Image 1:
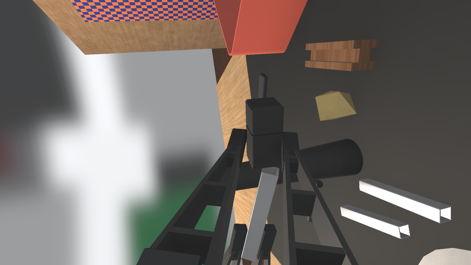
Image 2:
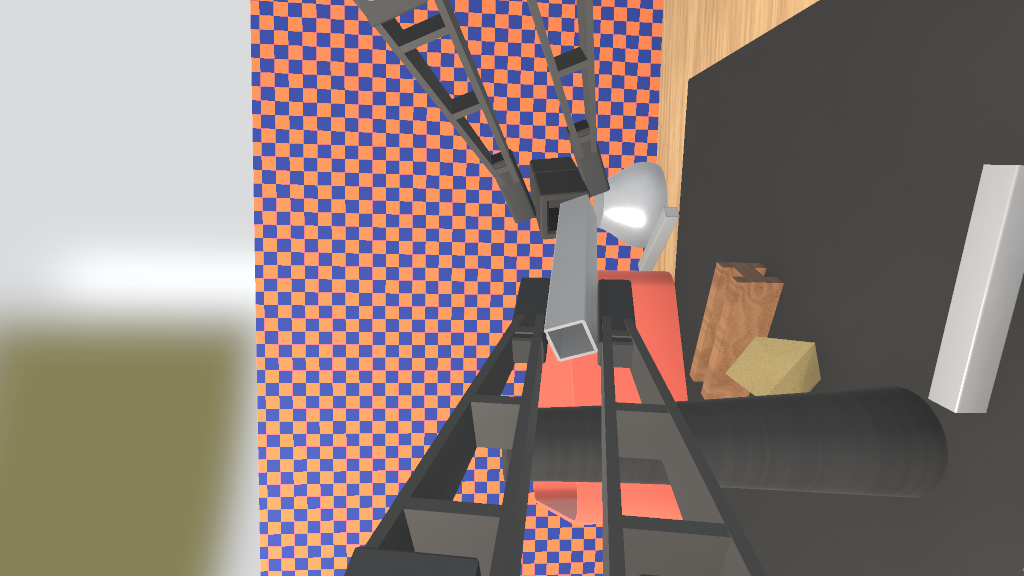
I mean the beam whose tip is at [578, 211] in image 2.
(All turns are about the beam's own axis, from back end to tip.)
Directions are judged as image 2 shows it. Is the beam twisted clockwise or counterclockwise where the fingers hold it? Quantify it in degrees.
counterclockwise, 21°

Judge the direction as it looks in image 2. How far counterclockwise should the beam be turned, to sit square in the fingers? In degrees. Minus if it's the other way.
-21

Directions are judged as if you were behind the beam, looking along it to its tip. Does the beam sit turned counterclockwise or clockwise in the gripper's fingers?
counterclockwise

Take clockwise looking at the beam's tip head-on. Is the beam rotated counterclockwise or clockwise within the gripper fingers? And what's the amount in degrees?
clockwise, 21°
